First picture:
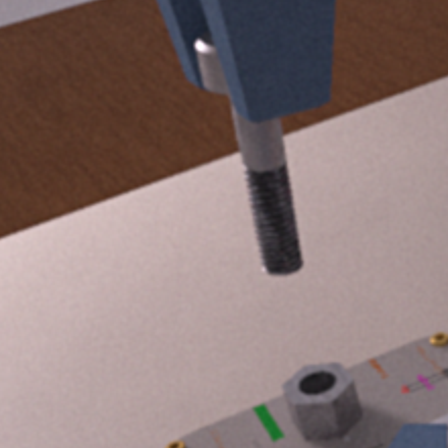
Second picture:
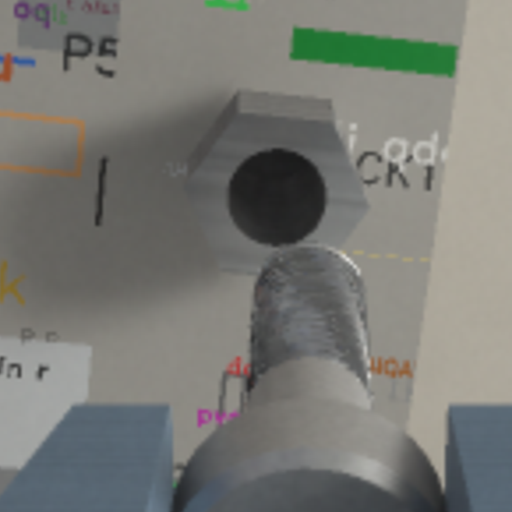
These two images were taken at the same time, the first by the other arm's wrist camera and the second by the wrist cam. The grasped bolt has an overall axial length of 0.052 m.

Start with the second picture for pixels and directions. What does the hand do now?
Swing the grasped bolt's tail end 5° toward the top of the picture, pivoting on its leading end. Move the grasped bolt 2.3 mm to the left and 0.6 mm toward the top of the picture. Then guide it straight in.
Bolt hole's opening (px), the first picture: [317, 383]
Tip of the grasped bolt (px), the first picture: [283, 266]
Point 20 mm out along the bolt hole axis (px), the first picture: [298, 318]
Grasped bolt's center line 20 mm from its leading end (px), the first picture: [269, 187]
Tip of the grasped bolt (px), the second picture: [309, 292]
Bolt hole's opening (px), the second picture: [277, 198]
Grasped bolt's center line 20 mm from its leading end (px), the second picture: [309, 384]
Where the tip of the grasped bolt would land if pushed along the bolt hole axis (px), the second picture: [299, 203]
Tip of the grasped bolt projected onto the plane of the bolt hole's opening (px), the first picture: [315, 378]
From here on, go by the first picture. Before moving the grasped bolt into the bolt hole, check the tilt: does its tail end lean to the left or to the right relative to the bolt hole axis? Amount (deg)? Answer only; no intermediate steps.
Right, 6°
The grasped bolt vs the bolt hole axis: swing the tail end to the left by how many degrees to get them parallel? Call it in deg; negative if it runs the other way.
6
